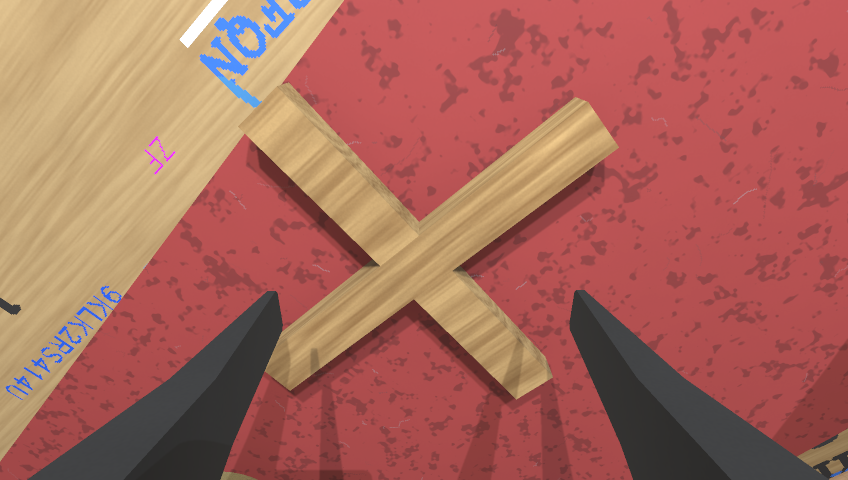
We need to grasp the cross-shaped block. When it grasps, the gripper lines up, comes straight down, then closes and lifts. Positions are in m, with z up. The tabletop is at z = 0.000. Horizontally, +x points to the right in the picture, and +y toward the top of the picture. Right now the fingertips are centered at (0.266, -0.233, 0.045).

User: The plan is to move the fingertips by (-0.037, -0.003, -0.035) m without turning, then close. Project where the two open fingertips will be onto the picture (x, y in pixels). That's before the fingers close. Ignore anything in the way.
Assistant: (215, 263) and (450, 263)

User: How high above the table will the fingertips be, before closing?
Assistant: 0.010 m

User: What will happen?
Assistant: A finger hits the cross-shaped block on the way in.
